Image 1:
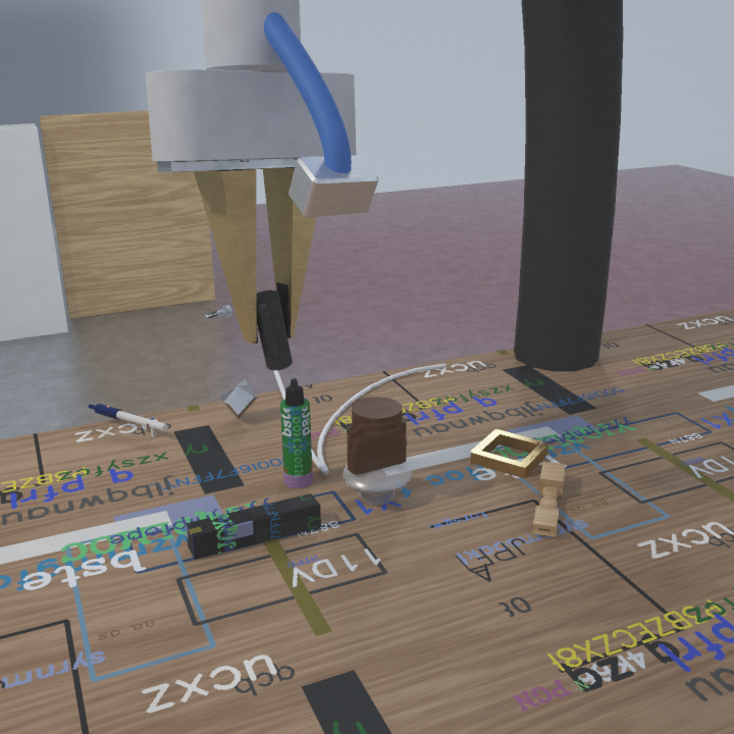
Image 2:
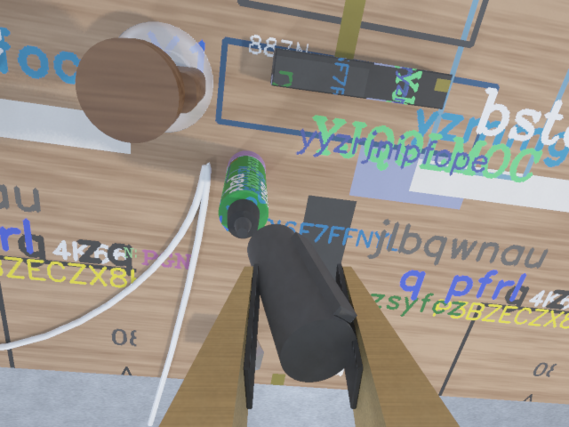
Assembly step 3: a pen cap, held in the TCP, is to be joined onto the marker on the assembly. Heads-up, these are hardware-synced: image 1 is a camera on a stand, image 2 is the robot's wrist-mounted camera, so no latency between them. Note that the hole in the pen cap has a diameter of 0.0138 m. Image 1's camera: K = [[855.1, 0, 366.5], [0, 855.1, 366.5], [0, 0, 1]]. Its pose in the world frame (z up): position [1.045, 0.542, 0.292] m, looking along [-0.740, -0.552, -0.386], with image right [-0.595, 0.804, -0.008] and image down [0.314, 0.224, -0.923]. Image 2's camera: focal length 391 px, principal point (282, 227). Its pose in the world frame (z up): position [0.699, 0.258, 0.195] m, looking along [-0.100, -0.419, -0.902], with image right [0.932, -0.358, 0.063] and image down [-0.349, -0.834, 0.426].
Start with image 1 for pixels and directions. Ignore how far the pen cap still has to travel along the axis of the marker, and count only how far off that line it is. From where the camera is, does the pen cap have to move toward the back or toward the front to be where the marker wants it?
back
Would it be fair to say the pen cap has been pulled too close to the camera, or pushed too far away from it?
pulled
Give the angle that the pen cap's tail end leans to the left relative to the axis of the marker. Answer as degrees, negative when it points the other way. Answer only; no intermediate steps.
8
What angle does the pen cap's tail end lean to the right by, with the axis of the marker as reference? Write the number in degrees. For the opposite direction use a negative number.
-8
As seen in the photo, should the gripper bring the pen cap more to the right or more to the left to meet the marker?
It should bring it more to the right.
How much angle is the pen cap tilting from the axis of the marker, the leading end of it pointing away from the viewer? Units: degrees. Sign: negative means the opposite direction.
4
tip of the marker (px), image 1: (293, 379)
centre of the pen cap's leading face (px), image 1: (279, 364)
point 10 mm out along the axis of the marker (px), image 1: (293, 365)
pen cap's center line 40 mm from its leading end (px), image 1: (267, 306)
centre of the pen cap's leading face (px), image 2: (273, 247)
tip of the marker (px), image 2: (242, 232)
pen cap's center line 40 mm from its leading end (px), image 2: (309, 330)
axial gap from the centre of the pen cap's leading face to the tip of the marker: 13 mm
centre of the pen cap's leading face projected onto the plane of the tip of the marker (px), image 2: (271, 229)
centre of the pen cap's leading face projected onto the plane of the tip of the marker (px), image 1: (280, 383)
